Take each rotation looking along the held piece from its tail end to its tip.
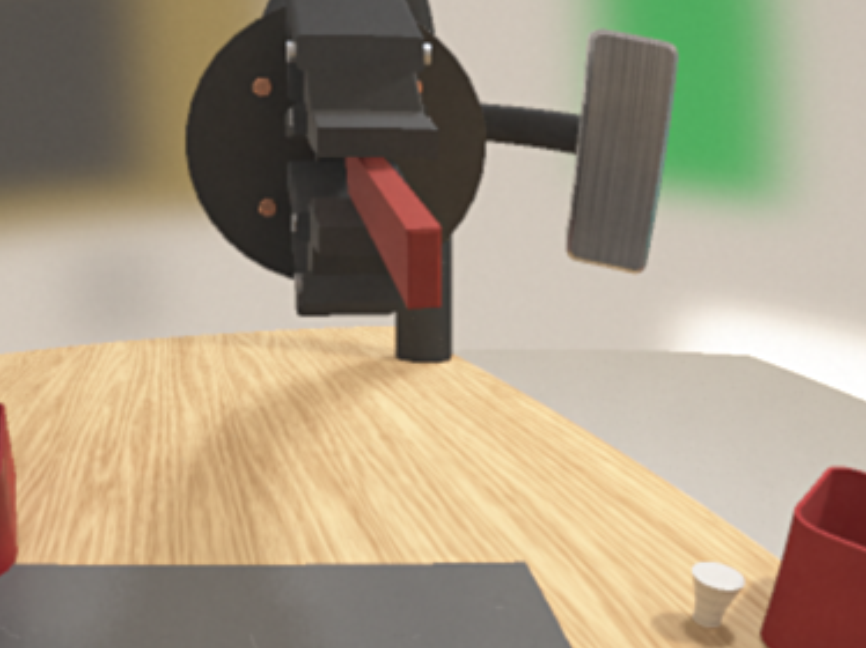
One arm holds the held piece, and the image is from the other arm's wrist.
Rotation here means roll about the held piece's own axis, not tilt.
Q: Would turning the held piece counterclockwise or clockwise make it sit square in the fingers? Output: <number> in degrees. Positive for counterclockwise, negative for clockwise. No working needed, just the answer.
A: +4
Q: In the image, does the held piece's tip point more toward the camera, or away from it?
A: Toward
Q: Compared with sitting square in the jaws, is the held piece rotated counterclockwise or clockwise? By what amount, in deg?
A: 4 degrees clockwise
